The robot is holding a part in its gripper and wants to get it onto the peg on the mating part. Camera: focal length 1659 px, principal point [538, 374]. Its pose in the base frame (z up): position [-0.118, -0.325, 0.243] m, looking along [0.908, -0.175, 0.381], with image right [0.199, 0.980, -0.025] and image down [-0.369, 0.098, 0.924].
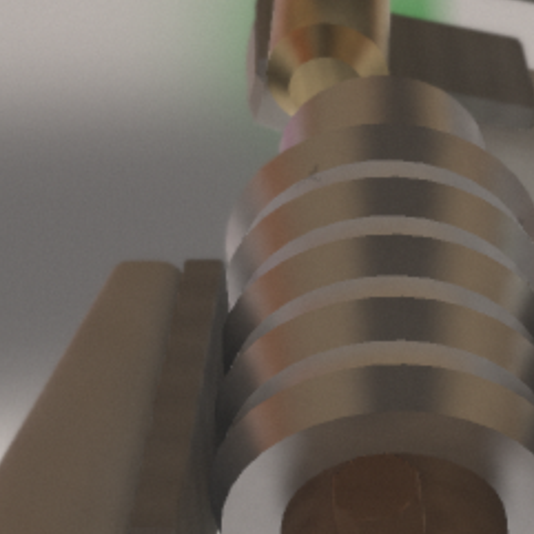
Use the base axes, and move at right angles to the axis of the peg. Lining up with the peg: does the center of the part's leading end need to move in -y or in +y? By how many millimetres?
-y, 3.5 mm
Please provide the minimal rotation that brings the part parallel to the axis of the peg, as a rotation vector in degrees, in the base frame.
[0, -2, 2]
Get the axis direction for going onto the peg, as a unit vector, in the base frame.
[0.90, -0.25, -0.35]
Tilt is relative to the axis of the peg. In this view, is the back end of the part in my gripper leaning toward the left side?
No
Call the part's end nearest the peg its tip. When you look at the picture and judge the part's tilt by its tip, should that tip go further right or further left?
The tip should go further right.
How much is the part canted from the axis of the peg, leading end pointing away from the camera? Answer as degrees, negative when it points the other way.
-2
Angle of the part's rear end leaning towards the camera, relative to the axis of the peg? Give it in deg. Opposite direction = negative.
-2
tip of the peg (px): [327, 90]
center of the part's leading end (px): [382, 158]
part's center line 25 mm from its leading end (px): [392, 465]
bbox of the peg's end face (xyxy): [289, 57, 364, 121]
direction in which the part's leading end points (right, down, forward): [-0.09, -0.71, 0.70]
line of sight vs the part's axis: 38°
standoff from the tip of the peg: 7.4 mm
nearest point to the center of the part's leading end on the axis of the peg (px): [322, 157]
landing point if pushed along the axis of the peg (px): [383, 91]
